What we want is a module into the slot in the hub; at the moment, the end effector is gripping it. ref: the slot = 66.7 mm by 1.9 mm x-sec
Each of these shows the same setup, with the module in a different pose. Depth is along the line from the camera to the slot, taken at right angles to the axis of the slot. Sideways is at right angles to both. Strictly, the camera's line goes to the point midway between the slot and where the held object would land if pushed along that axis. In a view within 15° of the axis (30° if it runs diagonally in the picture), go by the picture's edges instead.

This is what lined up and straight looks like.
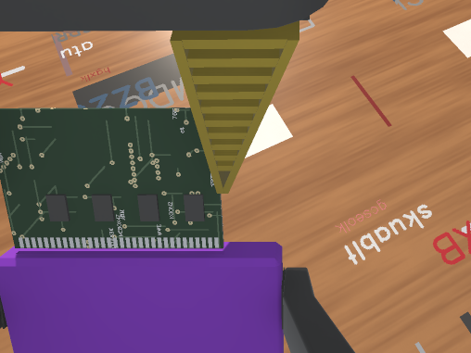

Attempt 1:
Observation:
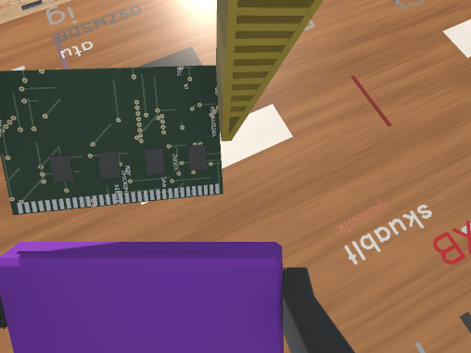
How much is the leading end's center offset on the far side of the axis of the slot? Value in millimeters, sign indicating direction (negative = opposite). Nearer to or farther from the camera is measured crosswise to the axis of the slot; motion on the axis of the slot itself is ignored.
11.8
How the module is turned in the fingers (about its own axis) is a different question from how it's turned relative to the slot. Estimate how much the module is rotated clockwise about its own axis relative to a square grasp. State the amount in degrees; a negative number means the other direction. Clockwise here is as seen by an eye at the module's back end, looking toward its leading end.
0
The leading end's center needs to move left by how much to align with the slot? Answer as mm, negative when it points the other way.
3.1

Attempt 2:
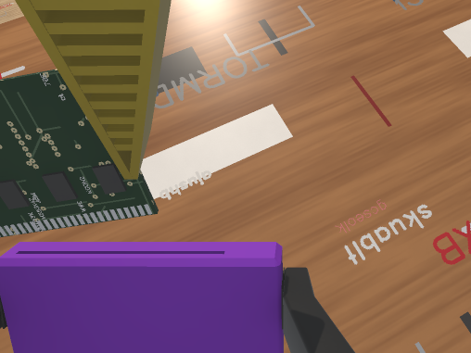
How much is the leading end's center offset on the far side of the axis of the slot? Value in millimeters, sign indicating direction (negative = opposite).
-1.5
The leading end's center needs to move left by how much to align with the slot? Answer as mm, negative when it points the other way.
-18.4
